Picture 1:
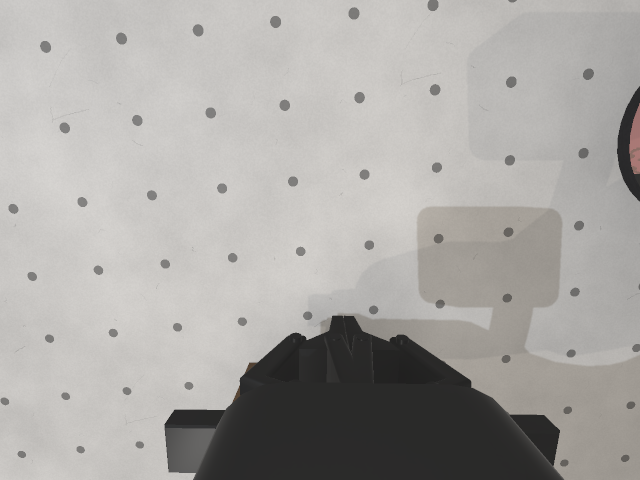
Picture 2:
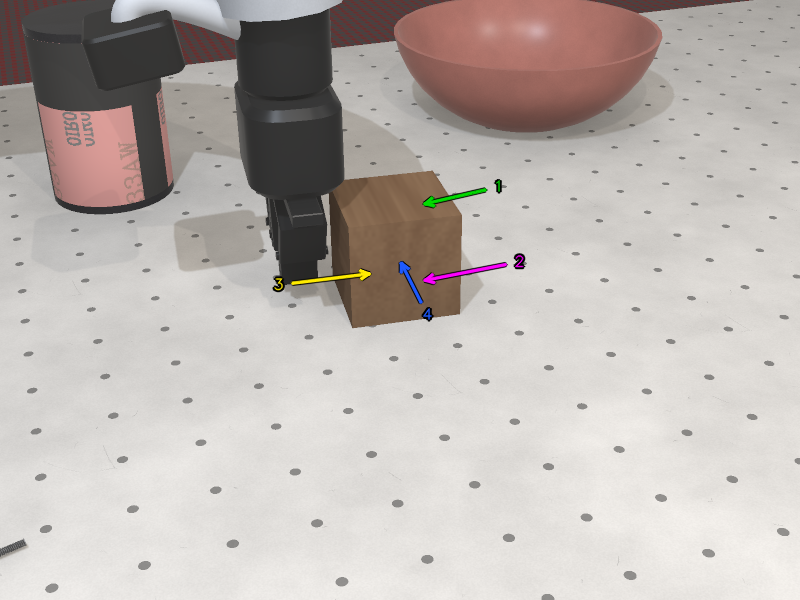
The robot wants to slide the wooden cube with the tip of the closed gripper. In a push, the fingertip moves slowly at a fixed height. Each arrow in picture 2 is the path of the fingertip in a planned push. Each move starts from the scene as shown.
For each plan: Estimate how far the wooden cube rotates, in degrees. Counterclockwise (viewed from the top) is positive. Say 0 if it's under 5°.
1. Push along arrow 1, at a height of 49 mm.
0
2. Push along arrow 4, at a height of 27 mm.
0
